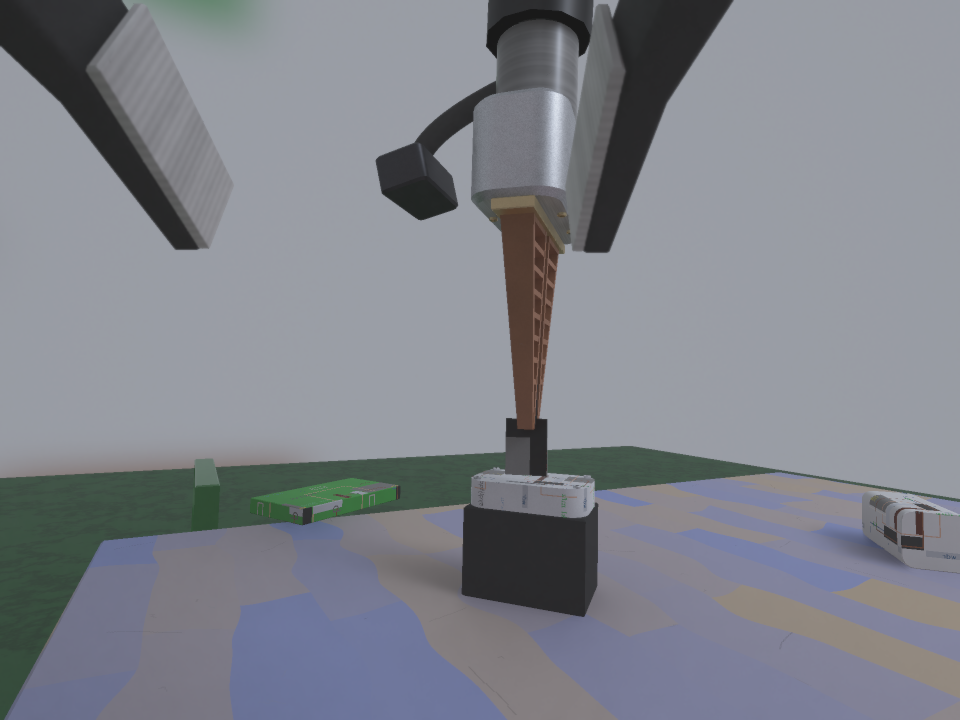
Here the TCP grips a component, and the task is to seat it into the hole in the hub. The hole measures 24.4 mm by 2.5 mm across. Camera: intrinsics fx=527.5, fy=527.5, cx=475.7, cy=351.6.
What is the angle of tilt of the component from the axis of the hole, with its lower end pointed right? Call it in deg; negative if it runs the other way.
0
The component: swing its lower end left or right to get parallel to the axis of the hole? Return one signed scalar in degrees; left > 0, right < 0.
0
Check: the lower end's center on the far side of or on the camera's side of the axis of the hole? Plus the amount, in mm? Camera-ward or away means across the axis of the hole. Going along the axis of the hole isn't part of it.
Can't tell exactly from this view: somewhere between 16 mm to the camera's side and 3 mm to the camera's side. I'd look again from closer, or from another side.
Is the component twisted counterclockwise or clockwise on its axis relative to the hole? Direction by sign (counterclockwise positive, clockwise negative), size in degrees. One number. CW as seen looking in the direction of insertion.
3
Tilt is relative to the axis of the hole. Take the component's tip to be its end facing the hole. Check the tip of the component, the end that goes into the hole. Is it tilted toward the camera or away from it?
Toward the camera
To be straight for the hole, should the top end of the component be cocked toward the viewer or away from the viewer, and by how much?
Toward the viewer, 5°
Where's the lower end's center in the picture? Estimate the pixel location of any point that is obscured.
(526, 475)
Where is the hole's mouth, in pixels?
(526, 482)
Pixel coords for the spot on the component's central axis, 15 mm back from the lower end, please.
(526, 448)
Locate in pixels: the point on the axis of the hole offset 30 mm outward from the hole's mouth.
(527, 430)
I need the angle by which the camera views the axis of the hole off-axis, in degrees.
79°
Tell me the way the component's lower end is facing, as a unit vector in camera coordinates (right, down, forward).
[-0.02, 0.99, -0.14]
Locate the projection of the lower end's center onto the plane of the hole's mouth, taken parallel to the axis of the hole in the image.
(525, 484)
